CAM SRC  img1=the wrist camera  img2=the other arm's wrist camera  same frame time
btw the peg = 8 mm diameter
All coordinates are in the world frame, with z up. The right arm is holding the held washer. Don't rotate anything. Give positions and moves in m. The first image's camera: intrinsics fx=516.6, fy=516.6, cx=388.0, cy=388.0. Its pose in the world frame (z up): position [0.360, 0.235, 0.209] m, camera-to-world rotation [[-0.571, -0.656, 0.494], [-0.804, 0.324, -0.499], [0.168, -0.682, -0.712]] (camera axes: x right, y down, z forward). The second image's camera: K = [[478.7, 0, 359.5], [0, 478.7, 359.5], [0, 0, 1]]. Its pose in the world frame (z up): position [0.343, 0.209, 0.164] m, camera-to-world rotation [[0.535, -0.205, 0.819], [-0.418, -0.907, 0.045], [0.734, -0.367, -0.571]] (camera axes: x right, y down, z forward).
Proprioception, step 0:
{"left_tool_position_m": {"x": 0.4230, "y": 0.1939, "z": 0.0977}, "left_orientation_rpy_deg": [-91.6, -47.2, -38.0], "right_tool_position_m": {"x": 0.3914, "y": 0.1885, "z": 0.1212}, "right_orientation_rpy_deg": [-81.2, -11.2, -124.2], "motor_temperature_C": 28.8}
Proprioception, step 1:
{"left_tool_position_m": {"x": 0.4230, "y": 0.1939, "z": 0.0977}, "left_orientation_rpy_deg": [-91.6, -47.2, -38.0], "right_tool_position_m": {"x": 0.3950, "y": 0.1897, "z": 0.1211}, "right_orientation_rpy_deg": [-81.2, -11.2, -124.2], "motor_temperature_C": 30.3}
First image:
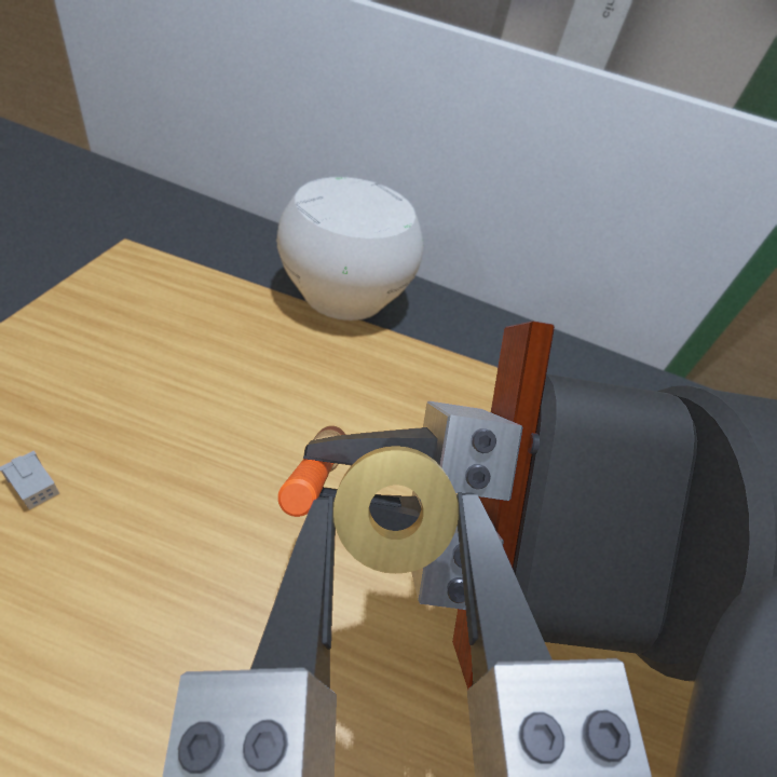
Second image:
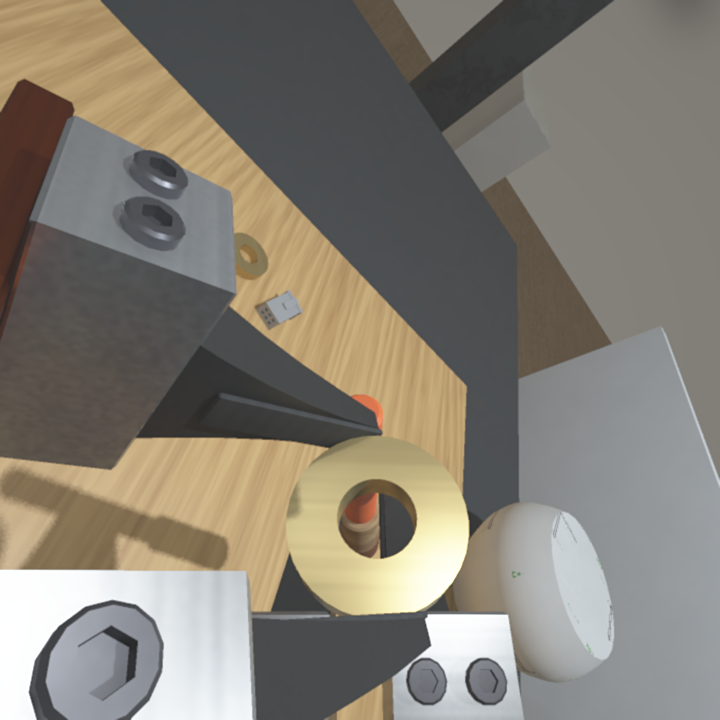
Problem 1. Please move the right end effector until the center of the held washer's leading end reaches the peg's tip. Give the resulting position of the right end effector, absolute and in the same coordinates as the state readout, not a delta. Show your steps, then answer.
Now at {"x": 0.3950, "y": 0.1897, "z": 0.1211}
Move by {"x": 0.0130, "y": 0.0154, "z": -0.0038}
x: 0.3950 + 0.0130 = 0.4080
y: 0.1897 + 0.0154 = 0.2051
z: 0.1211 - 0.0038 = 0.1173
So: {"x": 0.4080, "y": 0.2051, "z": 0.1173}

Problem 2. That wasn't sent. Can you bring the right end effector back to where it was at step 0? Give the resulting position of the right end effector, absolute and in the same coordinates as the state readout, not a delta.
{"x": 0.3914, "y": 0.1885, "z": 0.1212}
